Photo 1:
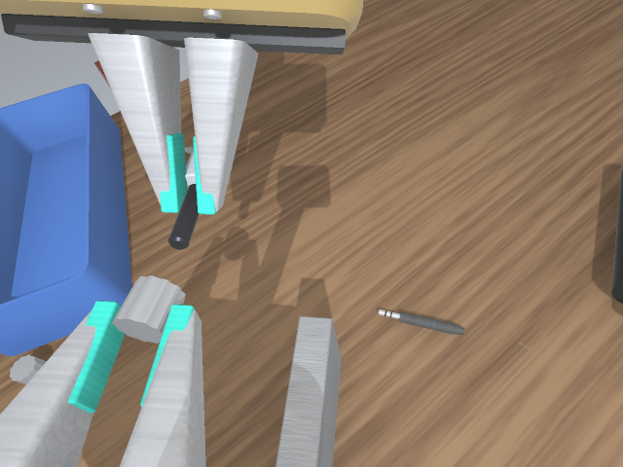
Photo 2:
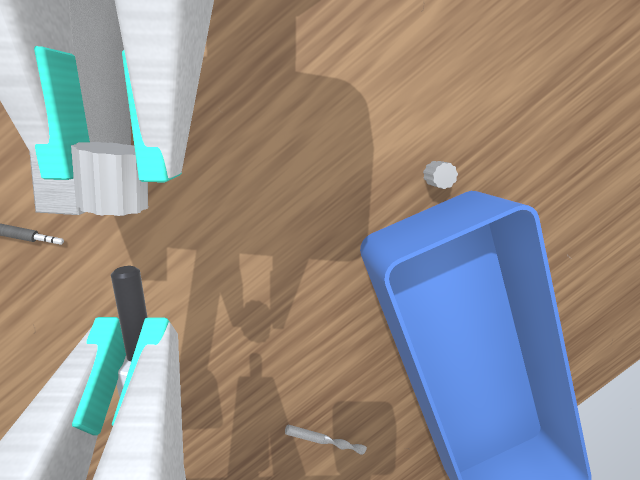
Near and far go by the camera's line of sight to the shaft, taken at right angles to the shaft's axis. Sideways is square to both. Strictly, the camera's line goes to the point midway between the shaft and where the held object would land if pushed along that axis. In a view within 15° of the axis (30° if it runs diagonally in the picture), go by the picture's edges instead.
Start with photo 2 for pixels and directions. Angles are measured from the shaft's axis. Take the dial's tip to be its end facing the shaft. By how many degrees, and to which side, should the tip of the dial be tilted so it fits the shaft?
6° to the right

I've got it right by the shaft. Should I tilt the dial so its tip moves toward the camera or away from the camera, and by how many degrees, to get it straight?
Tip toward the camera, 4°

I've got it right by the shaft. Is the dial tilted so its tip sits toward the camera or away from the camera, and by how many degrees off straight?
Tip away from the camera, 4°
